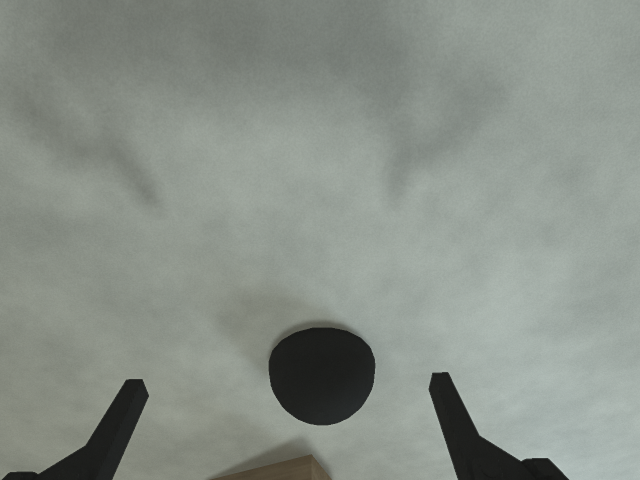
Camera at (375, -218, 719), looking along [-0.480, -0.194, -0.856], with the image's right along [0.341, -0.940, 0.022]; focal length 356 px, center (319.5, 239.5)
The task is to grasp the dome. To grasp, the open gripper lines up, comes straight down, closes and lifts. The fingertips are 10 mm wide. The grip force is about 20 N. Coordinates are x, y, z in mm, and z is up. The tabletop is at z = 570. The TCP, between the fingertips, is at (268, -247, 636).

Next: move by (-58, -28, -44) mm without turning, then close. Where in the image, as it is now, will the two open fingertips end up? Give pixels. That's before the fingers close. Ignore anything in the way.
(217, 392) and (400, 388)

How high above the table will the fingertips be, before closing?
22 mm

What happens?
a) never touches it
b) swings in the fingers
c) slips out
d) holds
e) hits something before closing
c
